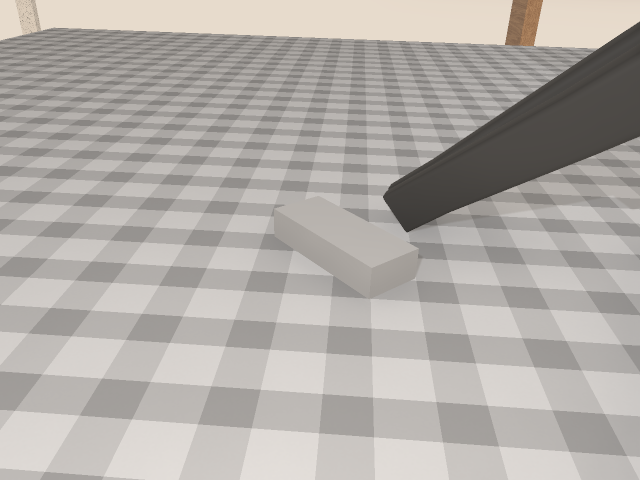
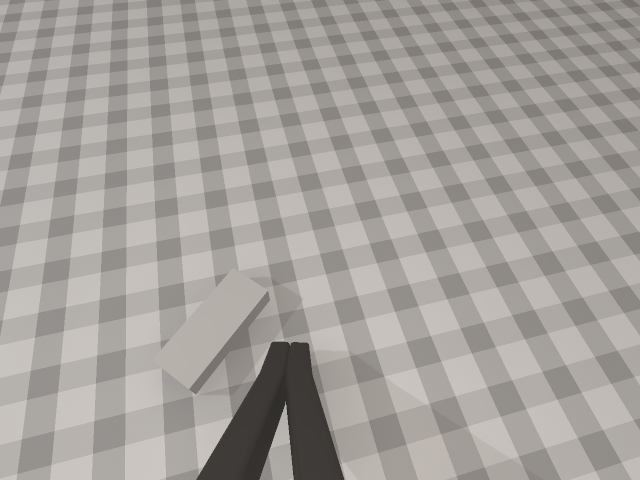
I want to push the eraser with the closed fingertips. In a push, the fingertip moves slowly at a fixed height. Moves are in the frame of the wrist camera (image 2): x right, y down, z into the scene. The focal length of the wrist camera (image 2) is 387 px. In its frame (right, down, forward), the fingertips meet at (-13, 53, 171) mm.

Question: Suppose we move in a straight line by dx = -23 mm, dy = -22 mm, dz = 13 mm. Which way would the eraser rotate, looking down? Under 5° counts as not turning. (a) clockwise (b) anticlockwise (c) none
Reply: b
